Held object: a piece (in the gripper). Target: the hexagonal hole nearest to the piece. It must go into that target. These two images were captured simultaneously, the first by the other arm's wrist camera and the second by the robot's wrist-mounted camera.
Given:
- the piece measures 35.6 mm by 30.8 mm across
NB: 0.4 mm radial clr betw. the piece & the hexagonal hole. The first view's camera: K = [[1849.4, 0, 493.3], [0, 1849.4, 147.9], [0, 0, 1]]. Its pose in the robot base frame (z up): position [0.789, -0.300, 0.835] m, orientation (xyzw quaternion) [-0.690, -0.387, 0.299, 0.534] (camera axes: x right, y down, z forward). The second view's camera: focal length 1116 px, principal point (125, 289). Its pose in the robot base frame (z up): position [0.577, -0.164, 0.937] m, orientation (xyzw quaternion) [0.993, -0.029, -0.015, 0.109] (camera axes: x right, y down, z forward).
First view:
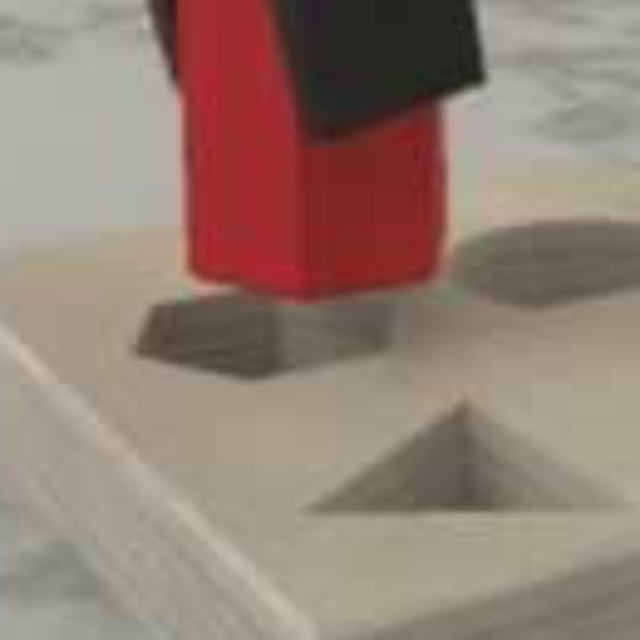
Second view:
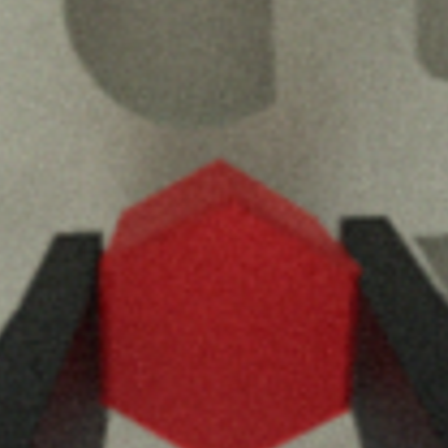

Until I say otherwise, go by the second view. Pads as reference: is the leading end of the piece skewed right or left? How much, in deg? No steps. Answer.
2° left
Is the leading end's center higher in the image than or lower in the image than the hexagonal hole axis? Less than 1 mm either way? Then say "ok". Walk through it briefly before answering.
Leading end at (215, 267), hexagonal hole at (210, 303)
Gap along the axis ≈ 7.6 mm
Pushed straight in, it lands at (213, 258)
Its miss has a component of 45.0 px up in the image
Scale that way ≈ 5.81 px/mm
Offset = 45.0 / 5.81 = 7.7 mm
Final answer: higher
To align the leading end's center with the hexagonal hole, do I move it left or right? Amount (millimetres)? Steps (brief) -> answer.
Leading end at (215, 267), hexagonal hole at (210, 303)
Gap along the axis ≈ 7.6 mm
Pushed straight in, it lands at (213, 258)
Its miss has a component of 2.1 px right
Scale that way ≈ 5.95 px/mm
Offset = 2.1 / 5.95 = 0.4 mm
Final answer: 0.4 mm left
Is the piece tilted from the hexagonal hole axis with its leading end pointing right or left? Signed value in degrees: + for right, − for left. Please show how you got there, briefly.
Leading end at (215, 267)
30 mm back along its center line: (222, 309)
If it were straight, that would be at (228, 312)
The difference has a component of 5.3 px left
At about 7.44 px/mm, that's 5.3 / 7.44 = 0.7 mm
Its rear end leans asin(0.7 / 30) = 1° that way, so its leading end points right
Final answer: +1
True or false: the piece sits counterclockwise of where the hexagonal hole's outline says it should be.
False.
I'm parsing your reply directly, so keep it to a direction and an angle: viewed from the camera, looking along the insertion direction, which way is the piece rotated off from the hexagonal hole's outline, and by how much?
clockwise 5°
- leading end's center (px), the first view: (321, 263)
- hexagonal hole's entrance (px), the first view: (265, 328)
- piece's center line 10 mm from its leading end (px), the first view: (320, 187)
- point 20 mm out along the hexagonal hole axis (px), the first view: (260, 176)
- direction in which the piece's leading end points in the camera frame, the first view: [0.00, 0.97, 0.23]
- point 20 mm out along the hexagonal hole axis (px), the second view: (216, 334)
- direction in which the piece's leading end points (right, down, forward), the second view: [0.05, -0.20, 0.98]
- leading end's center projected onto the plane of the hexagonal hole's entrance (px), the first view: (322, 319)
